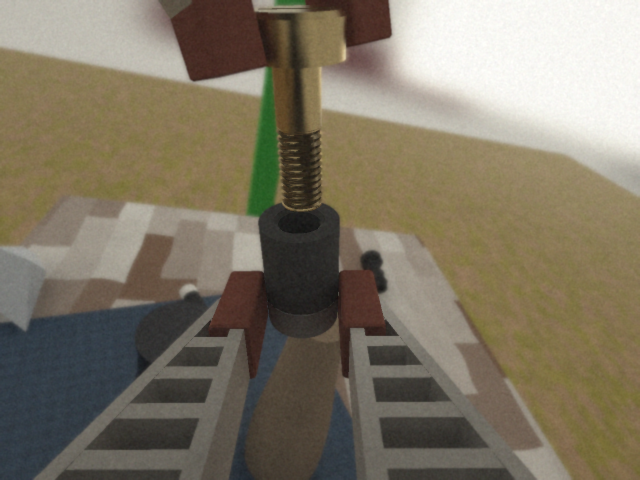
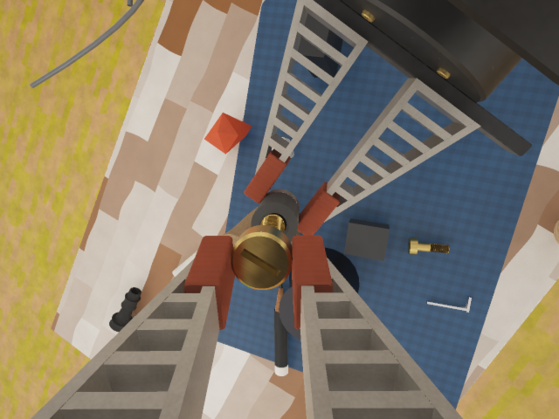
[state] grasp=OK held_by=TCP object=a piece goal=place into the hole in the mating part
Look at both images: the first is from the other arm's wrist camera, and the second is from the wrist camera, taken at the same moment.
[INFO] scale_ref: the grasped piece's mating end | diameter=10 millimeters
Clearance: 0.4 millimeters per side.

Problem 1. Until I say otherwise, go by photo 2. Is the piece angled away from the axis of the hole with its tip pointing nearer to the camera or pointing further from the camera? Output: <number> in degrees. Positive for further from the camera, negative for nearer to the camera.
0.0
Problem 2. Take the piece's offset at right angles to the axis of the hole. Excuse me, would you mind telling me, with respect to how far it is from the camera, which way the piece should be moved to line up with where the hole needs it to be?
Farther from the camera
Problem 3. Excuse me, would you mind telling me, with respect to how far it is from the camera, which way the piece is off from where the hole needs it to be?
Too near the camera
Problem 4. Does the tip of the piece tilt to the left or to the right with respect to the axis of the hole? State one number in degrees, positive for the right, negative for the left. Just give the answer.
0.0
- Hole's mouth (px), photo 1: (299, 219)
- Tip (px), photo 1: (302, 202)
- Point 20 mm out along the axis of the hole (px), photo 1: (295, 142)
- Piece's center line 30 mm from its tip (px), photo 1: (296, 67)
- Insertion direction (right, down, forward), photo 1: [0.01, 0.82, 0.57]
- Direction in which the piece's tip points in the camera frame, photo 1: [0.01, 0.82, 0.57]
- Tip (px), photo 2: (273, 225)
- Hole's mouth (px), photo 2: (274, 225)
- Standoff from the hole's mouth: 6 mm
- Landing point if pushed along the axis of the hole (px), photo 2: (274, 221)
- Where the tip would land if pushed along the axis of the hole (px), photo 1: (302, 222)
